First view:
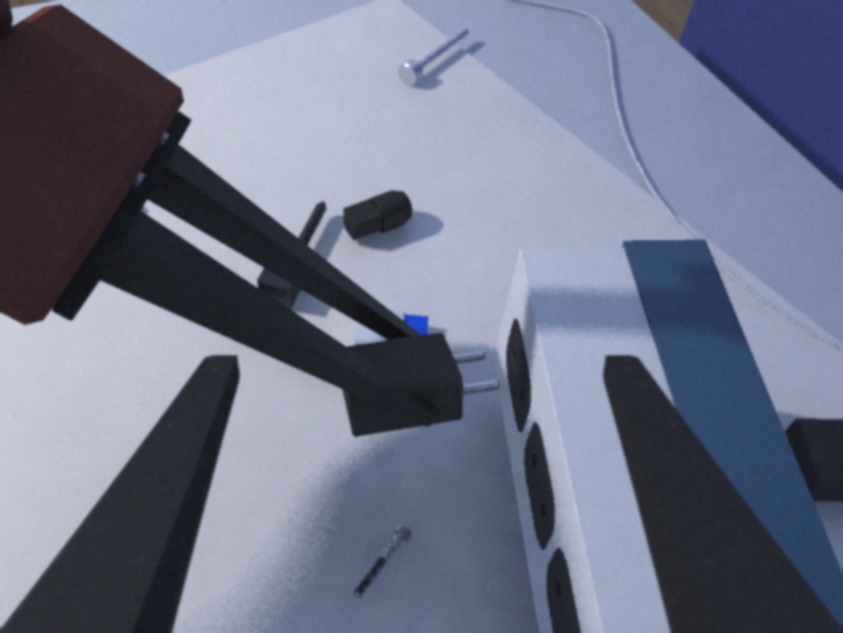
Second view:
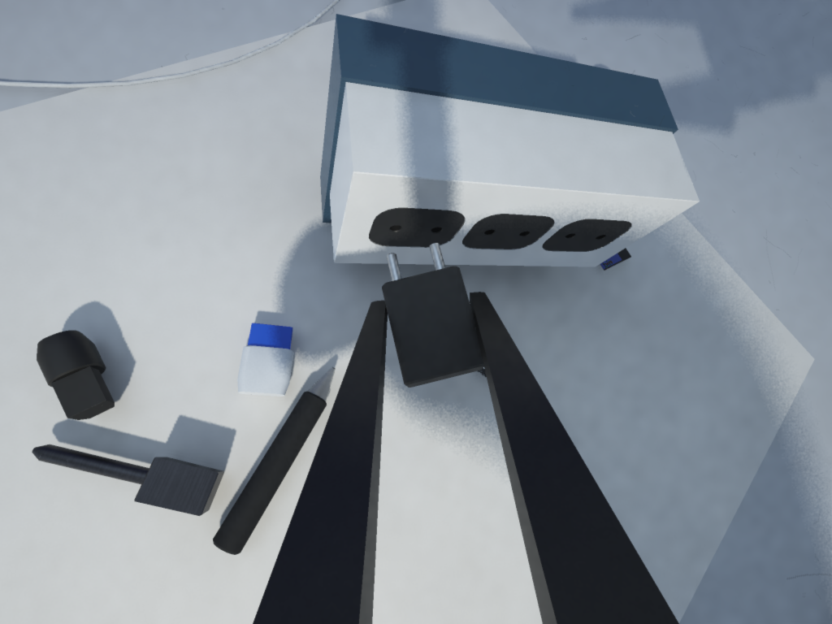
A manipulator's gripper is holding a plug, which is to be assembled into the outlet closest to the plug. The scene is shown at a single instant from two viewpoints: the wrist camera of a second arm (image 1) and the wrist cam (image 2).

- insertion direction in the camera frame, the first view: [0.99, -0.02, 0.11]
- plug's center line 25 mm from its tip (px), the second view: [426, 303]
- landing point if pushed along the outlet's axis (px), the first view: [516, 368]
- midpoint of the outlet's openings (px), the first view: [517, 375]
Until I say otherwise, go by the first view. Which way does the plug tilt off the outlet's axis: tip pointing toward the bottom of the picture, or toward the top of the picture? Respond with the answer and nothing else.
up
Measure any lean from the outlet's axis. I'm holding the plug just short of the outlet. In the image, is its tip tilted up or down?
Up
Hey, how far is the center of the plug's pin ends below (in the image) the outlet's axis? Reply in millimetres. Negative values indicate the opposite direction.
-3
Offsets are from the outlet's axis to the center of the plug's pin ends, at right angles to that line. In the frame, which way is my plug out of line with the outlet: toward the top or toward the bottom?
top
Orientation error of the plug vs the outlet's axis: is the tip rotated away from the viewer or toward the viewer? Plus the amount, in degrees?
3° away
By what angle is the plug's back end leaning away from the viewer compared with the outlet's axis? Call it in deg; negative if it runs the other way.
-3
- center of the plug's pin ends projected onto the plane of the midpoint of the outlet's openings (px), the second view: [409, 229]
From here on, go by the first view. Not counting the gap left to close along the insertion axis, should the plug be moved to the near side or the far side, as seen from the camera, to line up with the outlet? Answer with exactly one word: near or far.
near
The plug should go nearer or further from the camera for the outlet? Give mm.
Nearer, 2 mm.
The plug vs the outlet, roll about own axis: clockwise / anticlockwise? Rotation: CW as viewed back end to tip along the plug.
anticlockwise
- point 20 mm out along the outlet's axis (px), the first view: [465, 376]
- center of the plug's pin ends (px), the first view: [490, 368]
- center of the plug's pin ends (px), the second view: [412, 249]
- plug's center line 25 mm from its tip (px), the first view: [427, 378]
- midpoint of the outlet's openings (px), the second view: [416, 229]
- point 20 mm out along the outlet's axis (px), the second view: [422, 270]
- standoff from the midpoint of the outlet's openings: 10 mm
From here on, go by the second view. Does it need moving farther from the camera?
Yes.
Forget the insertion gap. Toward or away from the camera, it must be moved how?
Away from the camera
